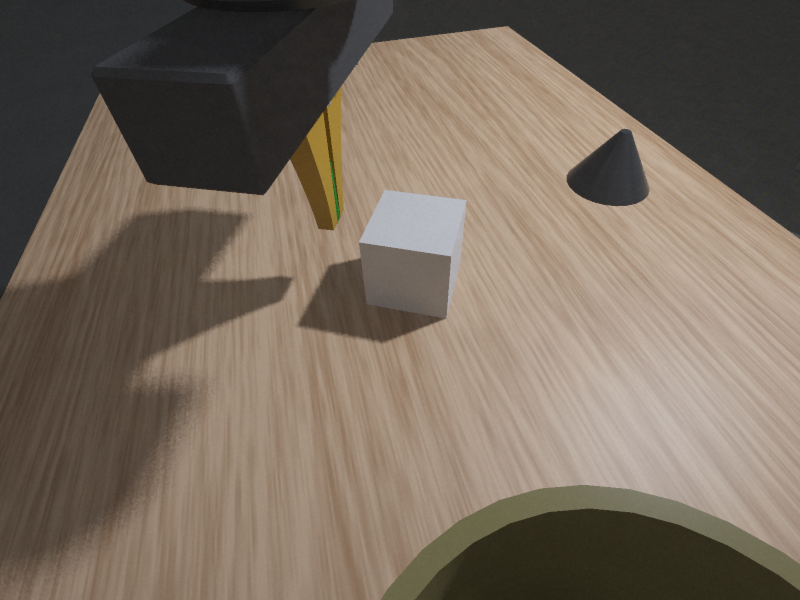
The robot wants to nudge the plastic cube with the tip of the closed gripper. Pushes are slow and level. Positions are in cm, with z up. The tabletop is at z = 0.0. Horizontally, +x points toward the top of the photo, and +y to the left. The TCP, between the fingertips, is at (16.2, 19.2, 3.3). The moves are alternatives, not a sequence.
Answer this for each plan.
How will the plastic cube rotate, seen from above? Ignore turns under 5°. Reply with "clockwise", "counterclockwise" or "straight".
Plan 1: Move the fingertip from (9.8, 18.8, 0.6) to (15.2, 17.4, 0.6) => clockwise
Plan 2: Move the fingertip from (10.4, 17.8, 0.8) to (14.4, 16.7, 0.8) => clockwise
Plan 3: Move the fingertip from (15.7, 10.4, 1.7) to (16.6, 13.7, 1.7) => counterclockwise
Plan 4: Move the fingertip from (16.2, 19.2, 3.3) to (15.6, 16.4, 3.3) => straight
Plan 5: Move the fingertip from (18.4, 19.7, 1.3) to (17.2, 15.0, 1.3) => clockwise
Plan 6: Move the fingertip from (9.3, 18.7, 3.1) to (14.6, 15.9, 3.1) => straight
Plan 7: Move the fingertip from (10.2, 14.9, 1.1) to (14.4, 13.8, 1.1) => counterclockwise
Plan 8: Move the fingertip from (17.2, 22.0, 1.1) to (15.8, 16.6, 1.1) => straight
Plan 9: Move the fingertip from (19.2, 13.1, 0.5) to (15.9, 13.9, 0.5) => clockwise
